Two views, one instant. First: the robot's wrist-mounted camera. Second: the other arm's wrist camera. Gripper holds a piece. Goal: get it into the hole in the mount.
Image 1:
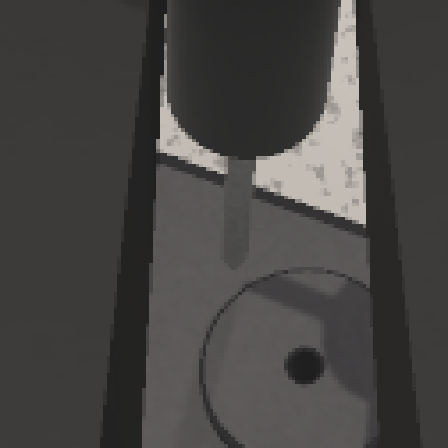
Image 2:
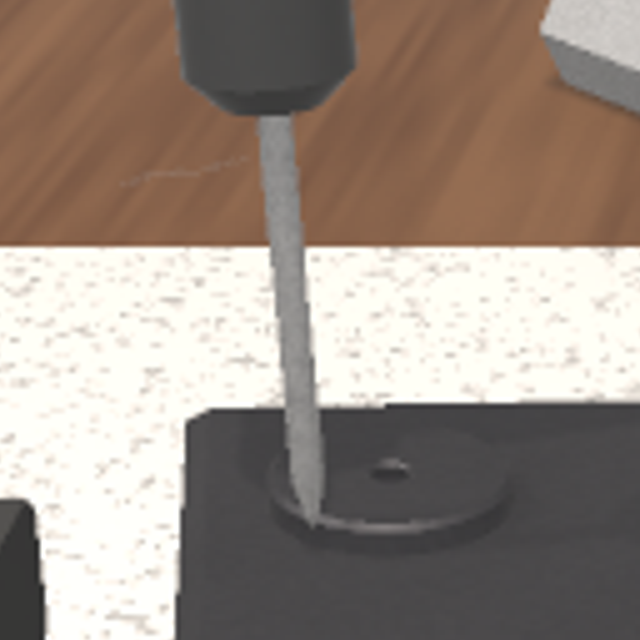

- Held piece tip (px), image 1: (232, 269)
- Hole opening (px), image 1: (304, 365)
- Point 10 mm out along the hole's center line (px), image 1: (297, 314)
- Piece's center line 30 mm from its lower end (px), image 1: (247, 74)
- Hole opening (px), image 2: (390, 471)
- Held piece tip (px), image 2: (312, 526)
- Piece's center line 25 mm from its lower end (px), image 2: (275, 125)
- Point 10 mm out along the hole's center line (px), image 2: (387, 324)
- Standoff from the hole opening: 0 mm
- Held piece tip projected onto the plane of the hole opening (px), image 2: (313, 529)
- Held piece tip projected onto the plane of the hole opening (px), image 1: (233, 270)
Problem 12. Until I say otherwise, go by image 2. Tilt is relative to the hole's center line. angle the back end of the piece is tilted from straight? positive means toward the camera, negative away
-6°
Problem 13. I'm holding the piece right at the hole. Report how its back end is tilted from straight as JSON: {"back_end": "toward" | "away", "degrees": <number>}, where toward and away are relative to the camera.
{"back_end": "away", "degrees": 6}
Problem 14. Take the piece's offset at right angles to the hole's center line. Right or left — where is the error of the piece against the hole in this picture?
Left
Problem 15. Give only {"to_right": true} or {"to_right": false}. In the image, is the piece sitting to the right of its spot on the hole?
{"to_right": false}
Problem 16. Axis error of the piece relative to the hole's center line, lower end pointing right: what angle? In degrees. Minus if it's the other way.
3
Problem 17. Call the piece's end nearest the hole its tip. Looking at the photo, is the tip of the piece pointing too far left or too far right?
It's pointing too far right.
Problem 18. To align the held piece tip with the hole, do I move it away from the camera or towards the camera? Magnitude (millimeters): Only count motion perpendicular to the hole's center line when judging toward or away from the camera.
Away, 8 mm
